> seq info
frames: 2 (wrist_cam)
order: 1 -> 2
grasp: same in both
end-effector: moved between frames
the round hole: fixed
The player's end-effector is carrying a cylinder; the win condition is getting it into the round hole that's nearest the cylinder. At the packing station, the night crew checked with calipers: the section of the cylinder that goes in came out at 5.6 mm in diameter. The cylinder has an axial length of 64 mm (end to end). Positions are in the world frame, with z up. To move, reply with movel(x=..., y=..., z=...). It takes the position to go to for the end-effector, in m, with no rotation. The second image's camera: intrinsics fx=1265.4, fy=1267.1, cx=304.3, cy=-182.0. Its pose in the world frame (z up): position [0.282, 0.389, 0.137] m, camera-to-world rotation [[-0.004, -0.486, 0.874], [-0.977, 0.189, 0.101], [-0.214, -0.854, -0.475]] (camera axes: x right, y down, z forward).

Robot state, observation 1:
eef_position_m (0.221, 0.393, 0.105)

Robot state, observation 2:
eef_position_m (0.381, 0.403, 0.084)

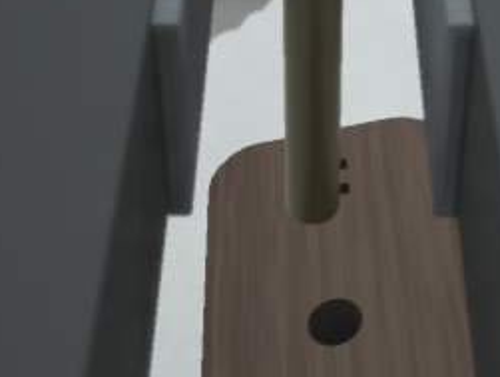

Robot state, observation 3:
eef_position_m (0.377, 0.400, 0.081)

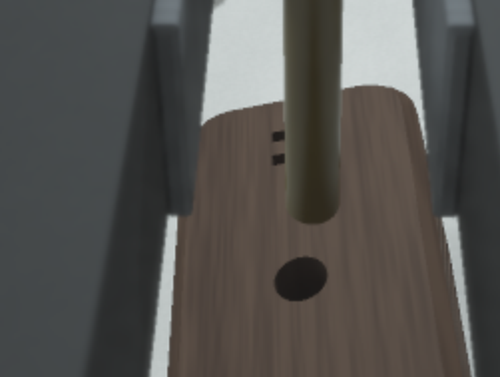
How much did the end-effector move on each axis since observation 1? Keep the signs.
(0.156, 0.007, -0.024)
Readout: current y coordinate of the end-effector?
0.400 m
